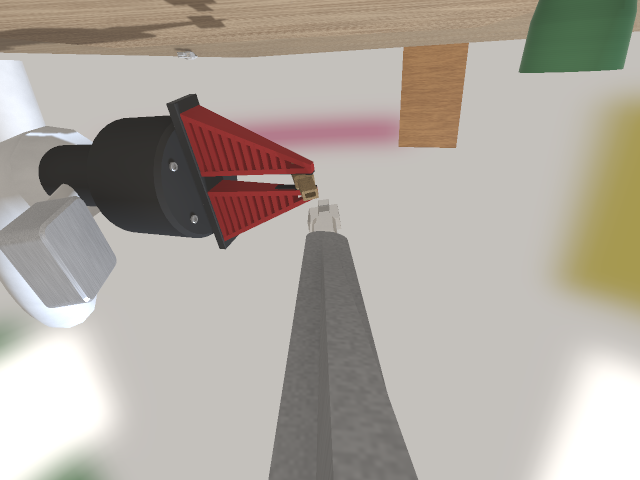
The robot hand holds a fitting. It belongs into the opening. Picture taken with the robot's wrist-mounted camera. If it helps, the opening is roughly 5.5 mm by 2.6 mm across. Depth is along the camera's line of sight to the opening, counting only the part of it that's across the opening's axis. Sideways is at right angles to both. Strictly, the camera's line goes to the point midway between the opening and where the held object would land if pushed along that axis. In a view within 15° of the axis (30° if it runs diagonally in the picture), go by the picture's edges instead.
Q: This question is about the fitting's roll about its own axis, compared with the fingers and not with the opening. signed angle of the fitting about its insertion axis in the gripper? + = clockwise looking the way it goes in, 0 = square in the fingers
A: -14°
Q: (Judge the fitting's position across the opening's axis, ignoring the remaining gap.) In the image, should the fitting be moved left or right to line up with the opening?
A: Left
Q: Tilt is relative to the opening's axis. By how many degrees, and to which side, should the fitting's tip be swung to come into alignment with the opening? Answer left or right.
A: 6 degrees, left
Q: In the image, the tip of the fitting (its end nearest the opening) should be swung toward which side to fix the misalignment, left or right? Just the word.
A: left
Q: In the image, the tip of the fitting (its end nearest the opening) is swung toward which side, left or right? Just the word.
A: right
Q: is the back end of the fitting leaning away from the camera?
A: no
